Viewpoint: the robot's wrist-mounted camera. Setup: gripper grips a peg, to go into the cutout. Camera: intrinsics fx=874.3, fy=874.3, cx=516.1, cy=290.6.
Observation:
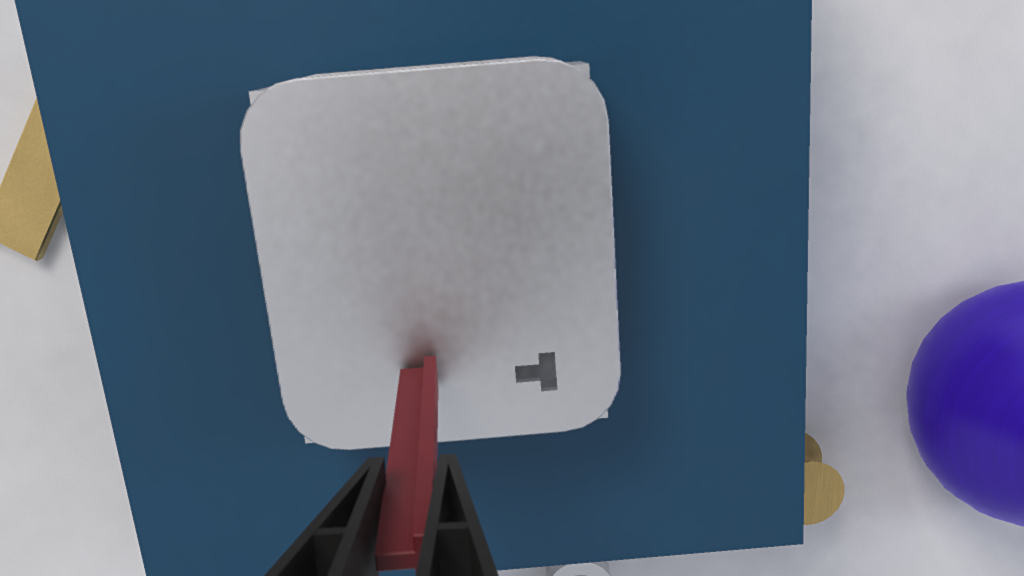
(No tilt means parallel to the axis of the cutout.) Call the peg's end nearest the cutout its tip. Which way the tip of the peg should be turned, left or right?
It should be turned to the right.

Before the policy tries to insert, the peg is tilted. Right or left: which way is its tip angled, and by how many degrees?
Left, 3 degrees

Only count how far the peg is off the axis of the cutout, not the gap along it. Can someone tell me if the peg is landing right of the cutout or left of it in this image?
It's landing left of it.
